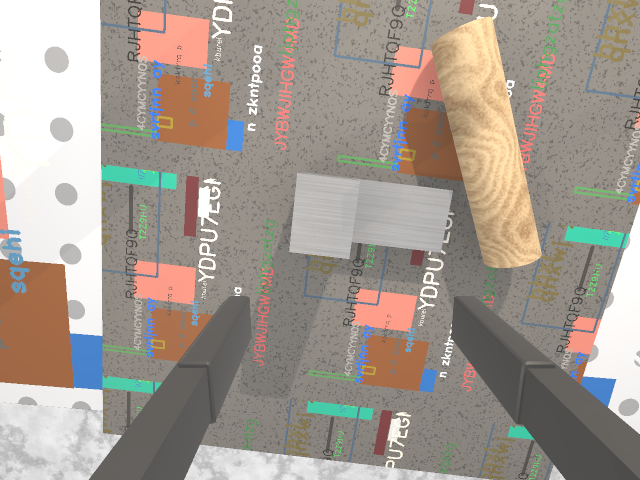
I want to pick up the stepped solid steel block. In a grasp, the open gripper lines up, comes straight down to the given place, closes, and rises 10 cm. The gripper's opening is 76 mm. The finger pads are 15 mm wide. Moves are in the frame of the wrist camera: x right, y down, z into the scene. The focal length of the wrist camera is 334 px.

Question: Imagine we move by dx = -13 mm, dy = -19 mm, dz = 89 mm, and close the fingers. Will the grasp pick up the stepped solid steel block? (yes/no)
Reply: no

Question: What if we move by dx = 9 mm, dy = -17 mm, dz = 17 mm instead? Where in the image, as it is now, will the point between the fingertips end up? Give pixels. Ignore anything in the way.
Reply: (367, 269)

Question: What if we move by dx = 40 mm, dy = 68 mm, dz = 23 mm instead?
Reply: (434, 457)
